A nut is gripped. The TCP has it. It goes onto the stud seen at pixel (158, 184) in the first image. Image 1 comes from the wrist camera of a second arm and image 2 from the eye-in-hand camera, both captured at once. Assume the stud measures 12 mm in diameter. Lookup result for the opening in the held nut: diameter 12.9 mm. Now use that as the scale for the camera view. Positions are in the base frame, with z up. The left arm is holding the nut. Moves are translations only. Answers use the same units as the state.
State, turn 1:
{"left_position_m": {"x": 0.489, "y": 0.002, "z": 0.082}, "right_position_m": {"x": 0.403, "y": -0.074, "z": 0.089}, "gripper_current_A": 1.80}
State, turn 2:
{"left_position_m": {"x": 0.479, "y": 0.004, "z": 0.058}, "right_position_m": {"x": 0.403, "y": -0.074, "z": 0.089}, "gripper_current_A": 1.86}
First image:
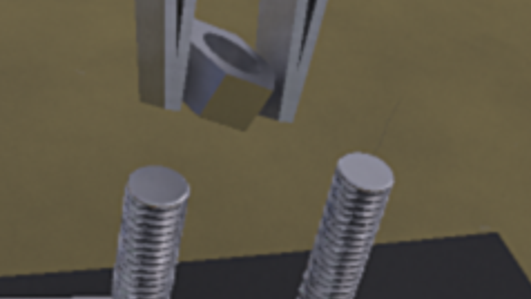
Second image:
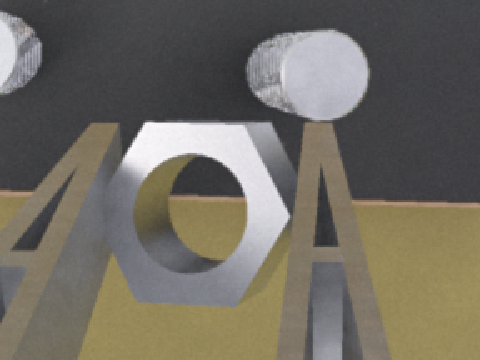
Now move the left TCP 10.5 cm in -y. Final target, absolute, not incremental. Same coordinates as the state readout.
{"x": 0.479, "y": -0.101, "z": 0.058}

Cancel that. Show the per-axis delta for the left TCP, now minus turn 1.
{"x": -0.010, "y": 0.002, "z": -0.024}

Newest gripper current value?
1.86 A
